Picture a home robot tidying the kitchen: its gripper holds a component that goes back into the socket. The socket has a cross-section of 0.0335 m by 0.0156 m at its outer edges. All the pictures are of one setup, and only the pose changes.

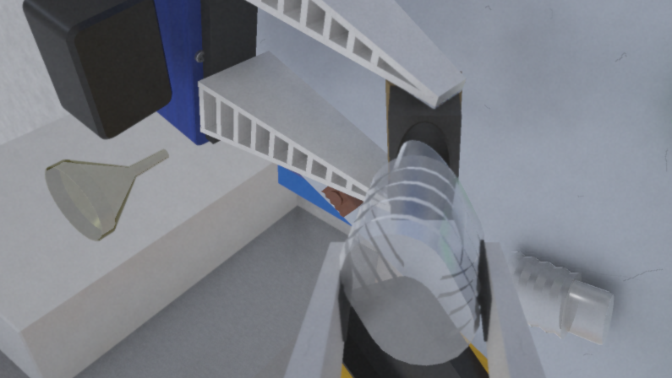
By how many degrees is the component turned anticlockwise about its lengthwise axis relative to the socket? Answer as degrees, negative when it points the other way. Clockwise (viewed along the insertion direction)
27
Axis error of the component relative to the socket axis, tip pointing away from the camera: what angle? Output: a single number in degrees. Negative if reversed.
11
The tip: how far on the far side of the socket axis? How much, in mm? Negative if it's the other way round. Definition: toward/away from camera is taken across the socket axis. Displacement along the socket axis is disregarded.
-4.5
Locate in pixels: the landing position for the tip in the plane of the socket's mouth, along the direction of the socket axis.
(432, 158)
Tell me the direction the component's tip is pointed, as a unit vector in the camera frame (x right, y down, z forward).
[0.13, -0.40, 0.91]

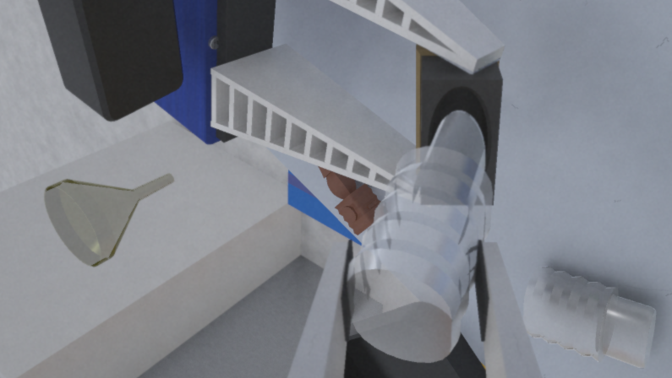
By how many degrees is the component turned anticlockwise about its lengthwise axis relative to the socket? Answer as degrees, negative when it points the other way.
0
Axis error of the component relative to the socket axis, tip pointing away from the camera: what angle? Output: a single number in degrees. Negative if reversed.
-12
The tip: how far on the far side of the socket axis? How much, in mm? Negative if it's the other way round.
-0.1
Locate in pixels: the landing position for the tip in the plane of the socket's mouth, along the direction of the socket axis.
(459, 145)
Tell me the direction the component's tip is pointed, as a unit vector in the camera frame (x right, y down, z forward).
[0.30, -0.66, 0.69]
